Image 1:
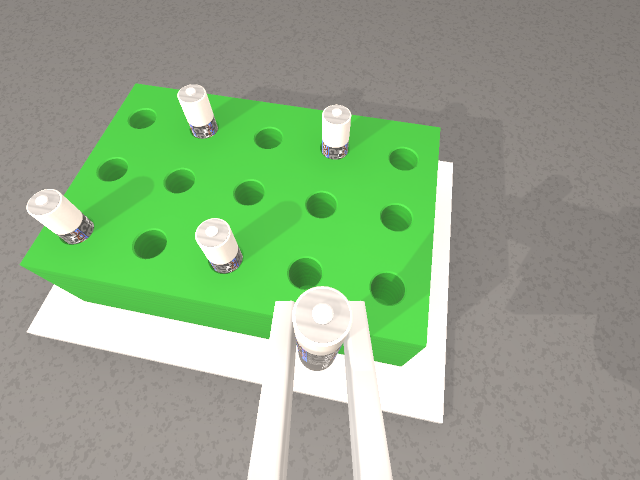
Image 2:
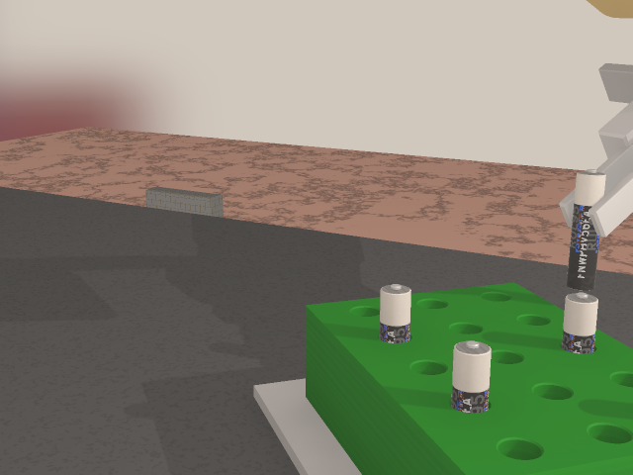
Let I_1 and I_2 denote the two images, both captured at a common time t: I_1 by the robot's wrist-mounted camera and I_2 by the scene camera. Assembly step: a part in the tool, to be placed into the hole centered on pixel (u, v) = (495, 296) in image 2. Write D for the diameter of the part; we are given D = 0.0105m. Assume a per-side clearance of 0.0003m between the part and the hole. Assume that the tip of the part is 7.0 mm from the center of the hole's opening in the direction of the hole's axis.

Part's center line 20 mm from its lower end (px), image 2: (585, 236)

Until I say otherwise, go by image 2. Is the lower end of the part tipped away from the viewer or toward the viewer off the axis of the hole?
Toward

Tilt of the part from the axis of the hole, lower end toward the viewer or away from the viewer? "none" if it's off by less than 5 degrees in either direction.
none
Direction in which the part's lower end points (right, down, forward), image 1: [-0.03, 0.42, 0.91]
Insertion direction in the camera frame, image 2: [0.00, 0.97, 0.26]
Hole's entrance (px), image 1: (388, 287)
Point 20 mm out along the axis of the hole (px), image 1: (400, 262)
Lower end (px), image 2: (580, 287)
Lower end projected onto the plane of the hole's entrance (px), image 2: (578, 304)

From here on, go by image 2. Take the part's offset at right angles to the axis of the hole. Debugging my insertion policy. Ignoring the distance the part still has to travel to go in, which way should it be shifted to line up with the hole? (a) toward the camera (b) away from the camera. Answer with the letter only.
b
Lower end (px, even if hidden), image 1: (317, 351)
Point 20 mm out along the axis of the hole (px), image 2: (498, 247)
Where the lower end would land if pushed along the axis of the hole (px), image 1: (317, 356)
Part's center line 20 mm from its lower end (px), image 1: (319, 339)

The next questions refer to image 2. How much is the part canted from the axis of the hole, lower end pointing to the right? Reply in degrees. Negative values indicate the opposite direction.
-1.0
